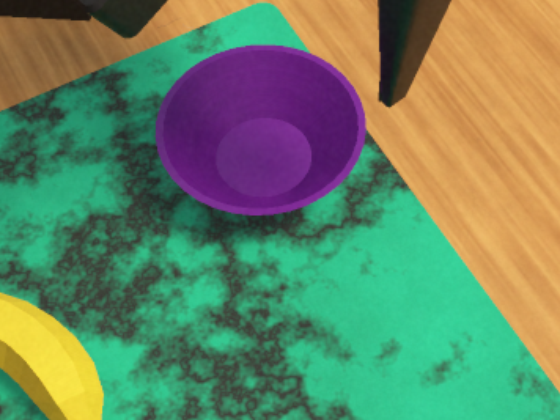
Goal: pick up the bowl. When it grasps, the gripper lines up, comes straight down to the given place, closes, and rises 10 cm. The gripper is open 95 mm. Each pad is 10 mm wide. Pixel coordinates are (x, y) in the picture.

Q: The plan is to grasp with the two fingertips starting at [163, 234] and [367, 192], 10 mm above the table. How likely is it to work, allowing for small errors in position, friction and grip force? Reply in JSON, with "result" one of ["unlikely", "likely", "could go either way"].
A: {"result": "could go either way"}
